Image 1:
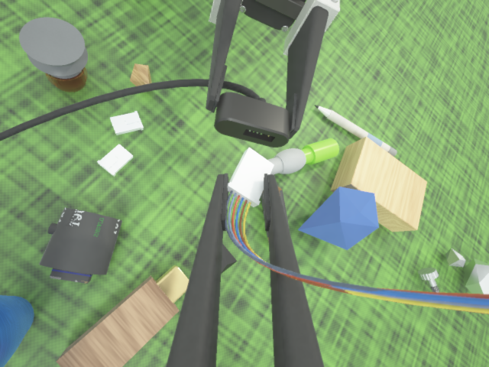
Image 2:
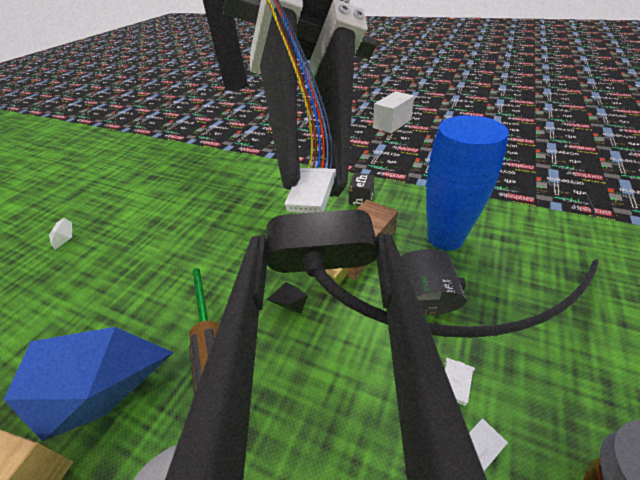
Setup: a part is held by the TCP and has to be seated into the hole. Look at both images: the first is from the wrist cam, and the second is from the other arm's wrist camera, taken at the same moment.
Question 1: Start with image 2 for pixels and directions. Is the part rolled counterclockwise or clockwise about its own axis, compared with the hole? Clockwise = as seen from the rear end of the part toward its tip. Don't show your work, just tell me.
clockwise
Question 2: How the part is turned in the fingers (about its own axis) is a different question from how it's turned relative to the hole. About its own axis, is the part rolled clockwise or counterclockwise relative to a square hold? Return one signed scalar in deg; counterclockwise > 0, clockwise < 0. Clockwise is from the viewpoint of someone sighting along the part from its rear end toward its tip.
-29.3
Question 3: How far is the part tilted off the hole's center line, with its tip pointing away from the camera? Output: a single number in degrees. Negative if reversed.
-1.8
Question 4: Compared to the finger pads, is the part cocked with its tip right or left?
left
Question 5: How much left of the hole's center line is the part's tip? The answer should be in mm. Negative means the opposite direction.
2
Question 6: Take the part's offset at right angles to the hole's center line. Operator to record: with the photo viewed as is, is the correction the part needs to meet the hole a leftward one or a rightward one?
Rightward
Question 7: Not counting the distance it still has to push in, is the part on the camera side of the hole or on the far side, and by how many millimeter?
On the far side, 3 mm.
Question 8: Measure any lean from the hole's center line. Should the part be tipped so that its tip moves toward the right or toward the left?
Its tip should move toward the right.
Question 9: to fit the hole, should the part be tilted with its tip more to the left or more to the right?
right
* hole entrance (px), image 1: [259, 135]
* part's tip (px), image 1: [259, 157]
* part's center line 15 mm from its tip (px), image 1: [248, 182]
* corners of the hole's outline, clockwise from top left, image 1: [246, 129], [275, 137], [271, 142], [242, 134]
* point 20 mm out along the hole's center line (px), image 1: [257, 172]
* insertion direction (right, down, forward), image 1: [0.07, -0.91, 0.41]
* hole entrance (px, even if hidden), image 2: [310, 223]
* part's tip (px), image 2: [303, 209]
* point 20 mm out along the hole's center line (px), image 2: [306, 186]
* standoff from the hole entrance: 10 mm
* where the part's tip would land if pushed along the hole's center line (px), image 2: [305, 228]
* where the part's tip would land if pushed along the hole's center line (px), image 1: [260, 139]
